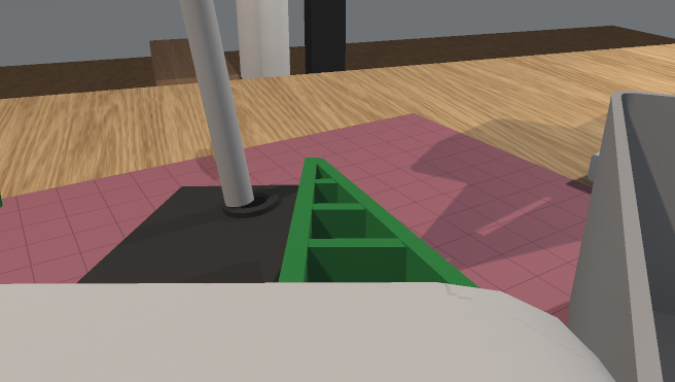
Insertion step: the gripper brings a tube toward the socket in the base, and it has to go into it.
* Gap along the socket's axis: 0.4 mm
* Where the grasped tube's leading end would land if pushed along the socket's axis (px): (239,202)
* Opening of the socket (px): (250,200)
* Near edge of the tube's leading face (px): (240,206)
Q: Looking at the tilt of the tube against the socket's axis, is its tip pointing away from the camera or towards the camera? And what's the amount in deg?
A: 3 degrees towards
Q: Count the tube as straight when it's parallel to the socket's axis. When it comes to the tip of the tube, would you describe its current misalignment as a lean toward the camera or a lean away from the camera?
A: Toward
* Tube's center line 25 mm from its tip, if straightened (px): (223,118)
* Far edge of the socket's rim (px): (249,194)
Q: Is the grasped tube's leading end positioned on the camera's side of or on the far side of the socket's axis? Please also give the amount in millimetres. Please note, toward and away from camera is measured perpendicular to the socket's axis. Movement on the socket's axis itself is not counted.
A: 0.2 mm to the camera's side
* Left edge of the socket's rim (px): (235,203)
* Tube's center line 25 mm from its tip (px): (221,117)
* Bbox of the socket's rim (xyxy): [235, 193, 265, 206]
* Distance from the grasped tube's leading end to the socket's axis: 3.0 mm
